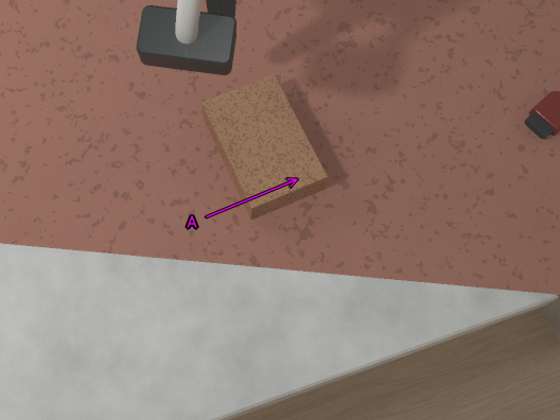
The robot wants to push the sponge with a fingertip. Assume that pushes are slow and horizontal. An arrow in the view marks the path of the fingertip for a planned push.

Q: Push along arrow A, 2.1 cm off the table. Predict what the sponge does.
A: It slides, and turns counterclockwise by about 35° (seen from above).
